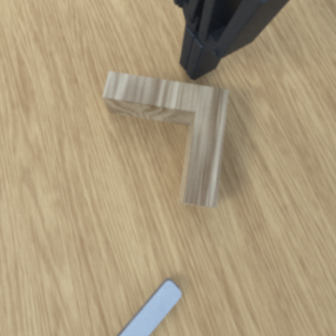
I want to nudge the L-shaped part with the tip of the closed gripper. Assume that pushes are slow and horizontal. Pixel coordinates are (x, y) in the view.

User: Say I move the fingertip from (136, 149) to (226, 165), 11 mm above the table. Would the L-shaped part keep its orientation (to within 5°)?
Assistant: No
